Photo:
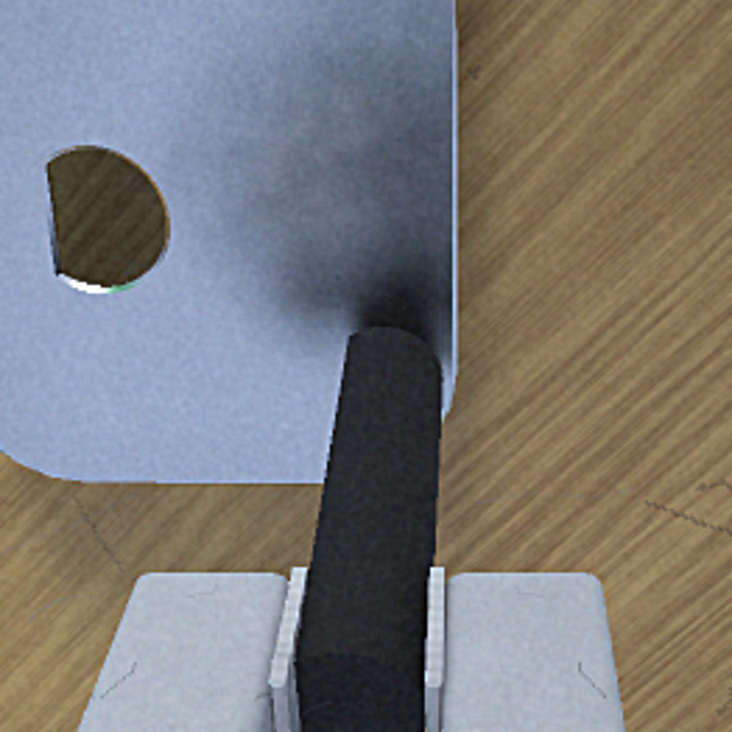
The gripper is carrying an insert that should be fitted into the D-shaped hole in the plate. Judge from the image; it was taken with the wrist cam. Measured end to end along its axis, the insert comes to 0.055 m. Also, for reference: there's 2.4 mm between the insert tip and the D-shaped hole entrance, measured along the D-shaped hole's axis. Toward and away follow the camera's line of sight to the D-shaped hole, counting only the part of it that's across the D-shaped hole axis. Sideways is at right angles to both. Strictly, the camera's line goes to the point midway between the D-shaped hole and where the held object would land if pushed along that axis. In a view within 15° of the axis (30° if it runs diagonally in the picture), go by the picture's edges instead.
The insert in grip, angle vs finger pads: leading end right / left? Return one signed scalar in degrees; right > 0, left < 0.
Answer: 1

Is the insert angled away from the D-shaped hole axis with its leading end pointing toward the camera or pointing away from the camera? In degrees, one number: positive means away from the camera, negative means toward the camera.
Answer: -8

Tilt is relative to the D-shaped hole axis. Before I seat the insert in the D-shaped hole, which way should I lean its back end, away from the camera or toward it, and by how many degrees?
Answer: Toward the camera, by 8 degrees.

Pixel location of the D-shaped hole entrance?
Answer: [95, 221]

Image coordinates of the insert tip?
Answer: [384, 379]

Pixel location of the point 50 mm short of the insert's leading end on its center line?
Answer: [350, 674]

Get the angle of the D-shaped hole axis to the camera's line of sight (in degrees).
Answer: 21°

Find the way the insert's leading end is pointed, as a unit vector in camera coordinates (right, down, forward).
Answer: [0.01, -0.60, 0.80]

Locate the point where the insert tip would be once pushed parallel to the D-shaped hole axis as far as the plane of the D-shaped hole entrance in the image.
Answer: [385, 371]

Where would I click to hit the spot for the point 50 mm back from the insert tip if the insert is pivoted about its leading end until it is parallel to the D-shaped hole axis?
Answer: [349, 601]
